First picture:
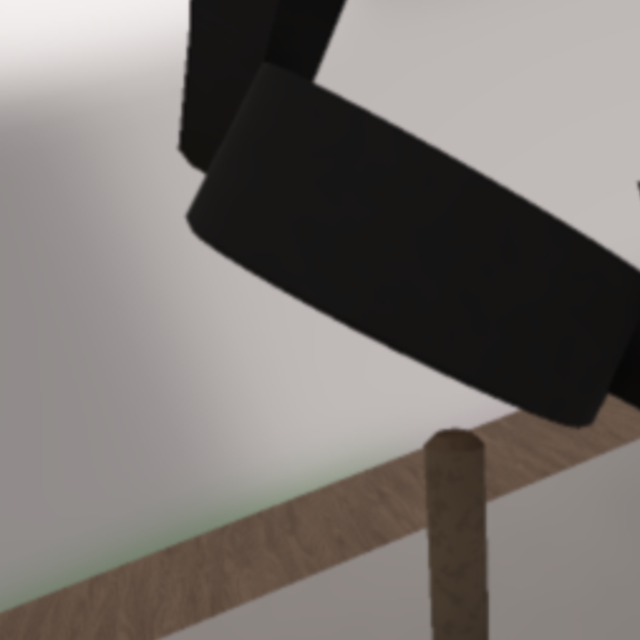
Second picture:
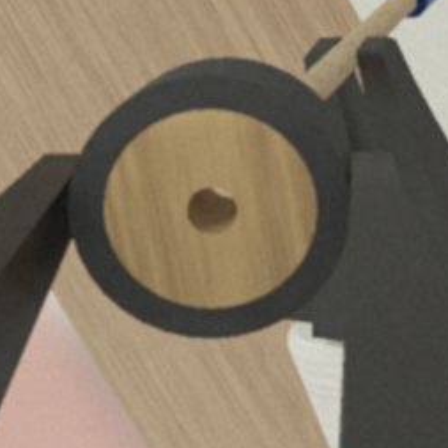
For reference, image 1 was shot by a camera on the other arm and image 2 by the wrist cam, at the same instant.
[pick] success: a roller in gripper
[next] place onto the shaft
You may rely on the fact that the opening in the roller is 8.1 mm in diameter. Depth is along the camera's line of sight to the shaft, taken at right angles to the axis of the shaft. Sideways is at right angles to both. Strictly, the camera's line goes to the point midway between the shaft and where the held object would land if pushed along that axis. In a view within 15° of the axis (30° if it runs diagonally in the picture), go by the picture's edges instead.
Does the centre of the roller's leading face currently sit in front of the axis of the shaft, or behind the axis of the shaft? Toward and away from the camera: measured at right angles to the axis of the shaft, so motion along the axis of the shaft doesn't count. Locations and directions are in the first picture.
In front

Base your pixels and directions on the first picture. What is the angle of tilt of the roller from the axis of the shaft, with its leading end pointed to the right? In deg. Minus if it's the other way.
-29

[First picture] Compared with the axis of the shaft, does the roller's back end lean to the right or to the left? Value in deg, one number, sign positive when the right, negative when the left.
29

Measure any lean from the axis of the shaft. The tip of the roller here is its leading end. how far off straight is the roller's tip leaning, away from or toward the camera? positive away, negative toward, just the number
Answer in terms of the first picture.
-7°

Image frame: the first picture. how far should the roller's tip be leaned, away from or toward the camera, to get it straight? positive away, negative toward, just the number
+7°

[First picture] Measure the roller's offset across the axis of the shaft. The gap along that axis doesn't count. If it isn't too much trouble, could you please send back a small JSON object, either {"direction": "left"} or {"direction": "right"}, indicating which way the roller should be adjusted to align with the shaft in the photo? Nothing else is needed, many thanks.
{"direction": "right"}

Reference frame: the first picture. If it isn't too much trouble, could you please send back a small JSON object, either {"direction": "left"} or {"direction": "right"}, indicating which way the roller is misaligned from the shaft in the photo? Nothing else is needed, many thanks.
{"direction": "left"}
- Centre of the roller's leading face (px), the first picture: (398, 331)
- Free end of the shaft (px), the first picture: (454, 433)
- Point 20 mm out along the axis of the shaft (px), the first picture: (448, 257)
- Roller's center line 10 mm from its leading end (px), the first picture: (442, 247)
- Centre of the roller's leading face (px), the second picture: (230, 176)
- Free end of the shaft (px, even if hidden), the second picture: (279, 120)
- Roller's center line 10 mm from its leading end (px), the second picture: (220, 194)
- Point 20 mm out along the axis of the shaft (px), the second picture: (220, 177)
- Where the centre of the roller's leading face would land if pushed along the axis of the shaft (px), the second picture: (265, 141)
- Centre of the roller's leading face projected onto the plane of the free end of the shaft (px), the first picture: (404, 444)
